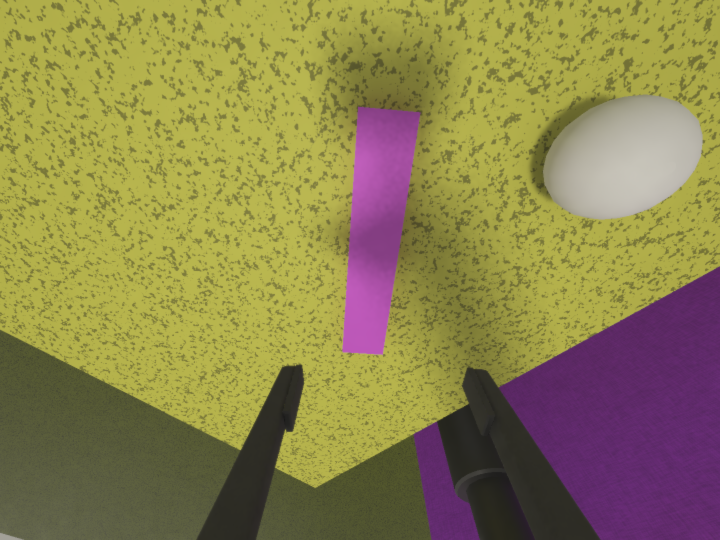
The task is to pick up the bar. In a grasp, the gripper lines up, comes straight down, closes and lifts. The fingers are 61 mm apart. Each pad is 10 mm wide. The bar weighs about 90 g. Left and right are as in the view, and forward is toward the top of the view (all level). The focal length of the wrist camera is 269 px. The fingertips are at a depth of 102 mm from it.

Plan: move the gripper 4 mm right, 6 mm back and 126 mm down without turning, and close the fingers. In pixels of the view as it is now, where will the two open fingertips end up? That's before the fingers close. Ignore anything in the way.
(339, 254) and (415, 256)

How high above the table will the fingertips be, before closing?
6 mm

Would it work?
Yes.

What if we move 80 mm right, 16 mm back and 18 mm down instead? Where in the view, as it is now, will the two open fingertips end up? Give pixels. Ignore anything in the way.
(485, 366) and (616, 369)

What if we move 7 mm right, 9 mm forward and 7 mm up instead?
(318, 370) and (495, 373)
